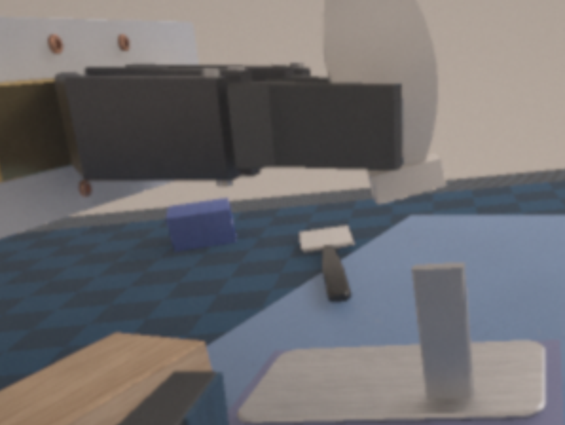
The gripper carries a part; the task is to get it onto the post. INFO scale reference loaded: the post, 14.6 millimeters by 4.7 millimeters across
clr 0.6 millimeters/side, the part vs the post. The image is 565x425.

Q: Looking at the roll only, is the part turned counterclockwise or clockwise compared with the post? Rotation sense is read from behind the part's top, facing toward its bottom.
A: counterclockwise

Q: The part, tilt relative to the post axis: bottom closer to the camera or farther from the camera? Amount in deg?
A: 0 degrees

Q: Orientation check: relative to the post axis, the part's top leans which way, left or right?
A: left

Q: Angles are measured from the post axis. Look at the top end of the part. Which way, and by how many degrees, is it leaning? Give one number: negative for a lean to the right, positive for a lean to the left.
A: +7°

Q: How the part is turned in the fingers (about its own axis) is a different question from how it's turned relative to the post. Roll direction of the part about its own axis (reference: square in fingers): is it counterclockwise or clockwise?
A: counterclockwise

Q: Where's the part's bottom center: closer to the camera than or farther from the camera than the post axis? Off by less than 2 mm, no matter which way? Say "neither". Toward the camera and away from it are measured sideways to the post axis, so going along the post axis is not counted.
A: farther

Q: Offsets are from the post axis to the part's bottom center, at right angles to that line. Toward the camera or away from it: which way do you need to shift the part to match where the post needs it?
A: Toward

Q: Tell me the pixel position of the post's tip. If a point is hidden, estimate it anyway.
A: (438, 266)

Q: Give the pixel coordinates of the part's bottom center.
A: (409, 192)

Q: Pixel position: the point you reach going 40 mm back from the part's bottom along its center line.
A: (376, 47)

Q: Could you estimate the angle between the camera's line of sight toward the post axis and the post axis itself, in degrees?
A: 73 degrees

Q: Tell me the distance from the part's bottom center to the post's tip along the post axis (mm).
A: 13.6 mm

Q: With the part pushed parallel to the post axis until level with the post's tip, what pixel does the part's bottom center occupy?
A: (414, 237)
